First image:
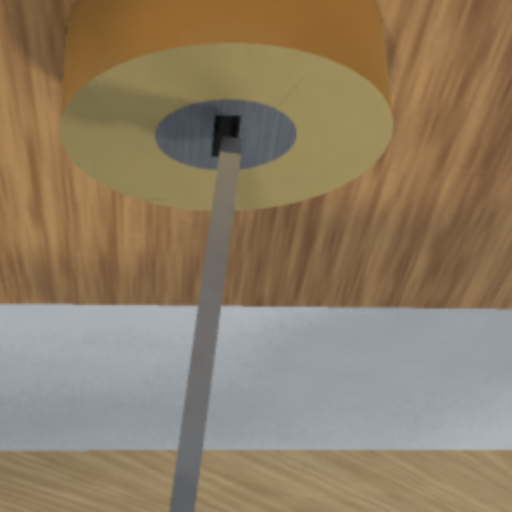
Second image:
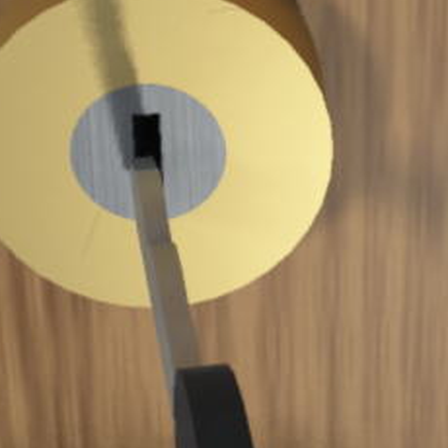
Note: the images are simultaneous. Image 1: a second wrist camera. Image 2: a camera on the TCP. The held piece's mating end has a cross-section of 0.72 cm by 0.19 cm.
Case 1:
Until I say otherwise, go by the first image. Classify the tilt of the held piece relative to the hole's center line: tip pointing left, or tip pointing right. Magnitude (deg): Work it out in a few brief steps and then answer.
Tip at (232, 143)
30 mm back along its center line: (187, 470)
If it were straight, that would be at (241, 473)
The difference has a component of 53.5 px left
At about 12.62 px/mm, that's 53.5 / 12.62 = 4.2 mm
Its tail end leans asin(4.2 / 30) = 8° that way, so its tip points right
=> right, 8 deg
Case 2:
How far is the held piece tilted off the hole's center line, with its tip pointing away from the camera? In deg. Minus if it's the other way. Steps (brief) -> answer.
If it were straight, the held piece would be seen about 60° from end-on
It's seen about 61° from end-on
Its tail end leans 61 - 60 = 1° away from the camera, so its tip points towards the camera
=> -1
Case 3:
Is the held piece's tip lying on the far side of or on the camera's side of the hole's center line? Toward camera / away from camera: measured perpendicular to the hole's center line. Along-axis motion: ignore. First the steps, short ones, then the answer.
The first image: tip at (232, 143), hole at (225, 136)
The second image: tip at (141, 169), hole at (148, 154)
Let g be the gap along the axis, d the offset away from the first image's camera, and s the offset to the right in the first image
s ≈ 0.6 mm
In the first image it looks 0.7 mm out along the axis: 0.87 g + 0.5 d = 0.7
In the second image it looks 1.3 mm out along the axis: 0.49 g - 0.86 d + 0.15 s = 1.3
Solving: g = 1.2 mm, d = -0.7 mm
=> camera's side
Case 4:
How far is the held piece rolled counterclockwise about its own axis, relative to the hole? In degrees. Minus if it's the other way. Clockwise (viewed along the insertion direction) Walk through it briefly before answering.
Across its tip, its midline runs from (222, 142) to (242, 144)
Matched to the hole, that would run from (222, 142) to (242, 144)
So it's rolled about 0°
=> 0
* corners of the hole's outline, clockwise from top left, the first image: (214, 114), (241, 114), (236, 156), (211, 156)
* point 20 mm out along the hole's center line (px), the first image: (230, 341)
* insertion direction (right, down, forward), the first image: [0.01, -0.83, 0.56]
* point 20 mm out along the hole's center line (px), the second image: (138, 293)
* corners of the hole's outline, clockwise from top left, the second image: (131, 113), (160, 112), (164, 193), (136, 194)
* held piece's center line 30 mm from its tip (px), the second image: (189, 395)
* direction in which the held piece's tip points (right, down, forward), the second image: [-0.11, -0.36, 0.92]
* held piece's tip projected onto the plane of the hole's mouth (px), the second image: (142, 162)
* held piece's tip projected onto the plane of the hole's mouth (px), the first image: (231, 132)
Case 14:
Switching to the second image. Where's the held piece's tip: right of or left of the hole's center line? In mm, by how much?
left, 0.4 mm
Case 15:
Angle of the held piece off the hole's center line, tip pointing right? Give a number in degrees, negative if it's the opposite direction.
-8
